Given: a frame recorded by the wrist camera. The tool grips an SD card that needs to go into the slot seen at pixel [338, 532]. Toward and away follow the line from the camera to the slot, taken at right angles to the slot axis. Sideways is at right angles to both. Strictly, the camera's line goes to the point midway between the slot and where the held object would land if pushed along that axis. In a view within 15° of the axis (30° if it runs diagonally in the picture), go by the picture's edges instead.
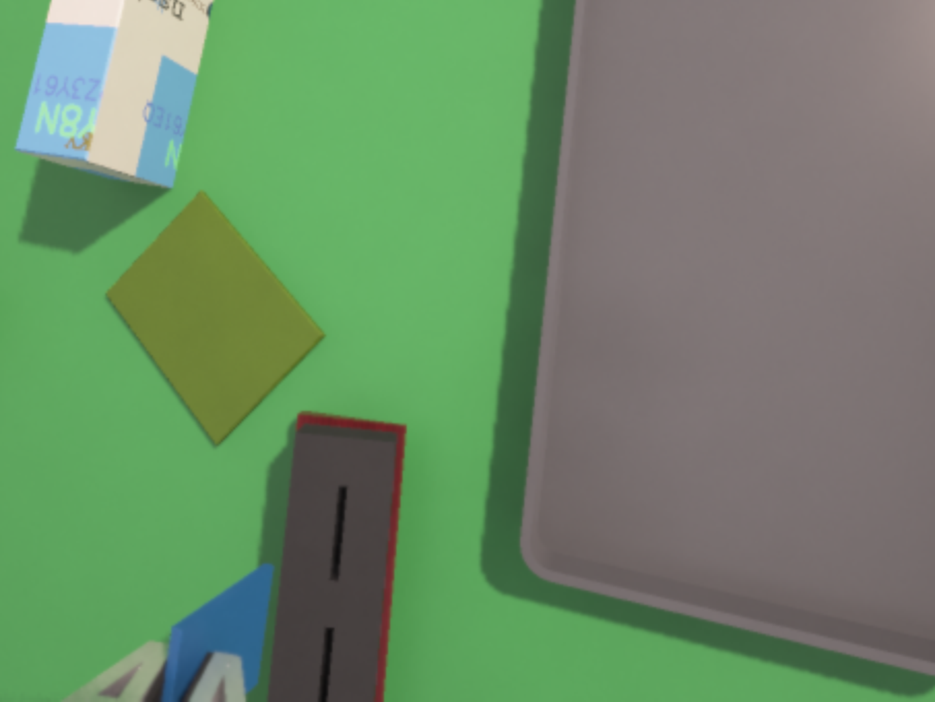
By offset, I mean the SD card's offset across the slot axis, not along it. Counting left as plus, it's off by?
8 mm

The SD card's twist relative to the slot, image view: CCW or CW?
CW

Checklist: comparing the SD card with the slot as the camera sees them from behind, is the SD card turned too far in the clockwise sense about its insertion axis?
Yes

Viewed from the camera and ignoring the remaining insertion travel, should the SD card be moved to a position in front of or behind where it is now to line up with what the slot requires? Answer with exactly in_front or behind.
in_front

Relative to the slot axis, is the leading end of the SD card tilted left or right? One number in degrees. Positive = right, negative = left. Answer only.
+16

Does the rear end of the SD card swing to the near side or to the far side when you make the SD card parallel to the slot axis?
near side

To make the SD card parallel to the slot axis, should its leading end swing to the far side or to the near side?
far side

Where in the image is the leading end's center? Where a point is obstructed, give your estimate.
(261, 622)

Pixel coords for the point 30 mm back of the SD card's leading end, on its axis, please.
(172, 695)

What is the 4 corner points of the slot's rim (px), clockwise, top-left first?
(338, 485), (347, 486), (338, 581), (329, 580)

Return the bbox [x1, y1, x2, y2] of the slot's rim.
[329, 485, 347, 581]

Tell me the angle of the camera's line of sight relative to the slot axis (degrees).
17°

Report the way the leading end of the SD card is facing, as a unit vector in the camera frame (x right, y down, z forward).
[0.35, 0.11, 0.93]

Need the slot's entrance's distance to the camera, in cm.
21.7 cm

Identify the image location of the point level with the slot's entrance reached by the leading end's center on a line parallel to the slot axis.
(296, 554)

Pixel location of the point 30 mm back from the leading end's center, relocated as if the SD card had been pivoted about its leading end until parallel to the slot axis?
(223, 695)
